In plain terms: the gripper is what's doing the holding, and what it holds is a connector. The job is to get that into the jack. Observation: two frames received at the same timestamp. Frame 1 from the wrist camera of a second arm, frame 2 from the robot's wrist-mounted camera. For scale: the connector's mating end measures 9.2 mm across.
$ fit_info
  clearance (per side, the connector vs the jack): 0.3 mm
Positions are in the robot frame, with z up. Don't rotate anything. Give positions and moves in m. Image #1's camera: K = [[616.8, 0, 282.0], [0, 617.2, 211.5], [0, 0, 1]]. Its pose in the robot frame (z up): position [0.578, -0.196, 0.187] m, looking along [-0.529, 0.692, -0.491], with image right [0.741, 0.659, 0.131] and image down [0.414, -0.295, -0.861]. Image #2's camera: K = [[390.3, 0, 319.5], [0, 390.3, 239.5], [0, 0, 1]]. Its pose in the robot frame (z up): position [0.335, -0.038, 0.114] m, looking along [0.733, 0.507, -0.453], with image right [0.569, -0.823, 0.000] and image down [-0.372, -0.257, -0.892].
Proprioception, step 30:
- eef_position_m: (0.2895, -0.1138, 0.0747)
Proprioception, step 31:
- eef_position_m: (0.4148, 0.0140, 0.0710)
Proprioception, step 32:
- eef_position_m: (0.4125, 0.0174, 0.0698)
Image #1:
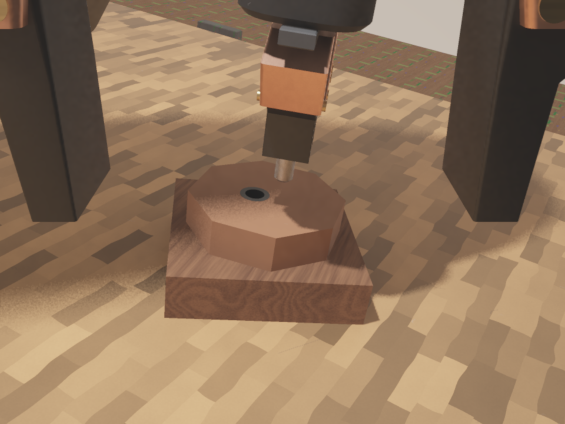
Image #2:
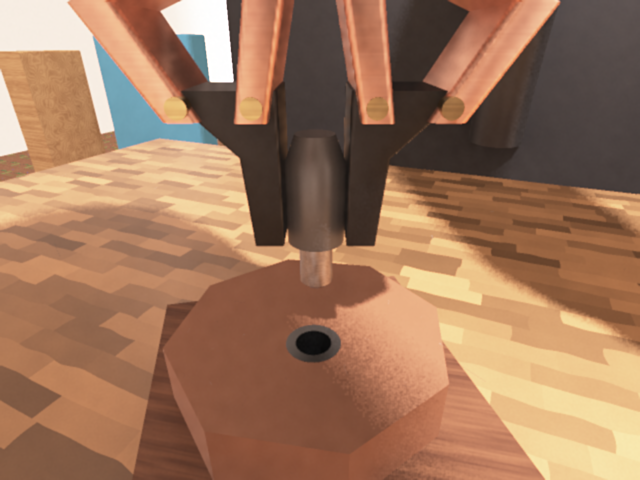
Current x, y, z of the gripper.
(0.4125, 0.0174, 0.0698)
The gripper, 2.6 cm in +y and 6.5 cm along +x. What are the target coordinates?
(0.4775, 0.0434, 0.0698)
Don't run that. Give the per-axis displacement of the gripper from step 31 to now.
(-0.0023, 0.0034, -0.0012)
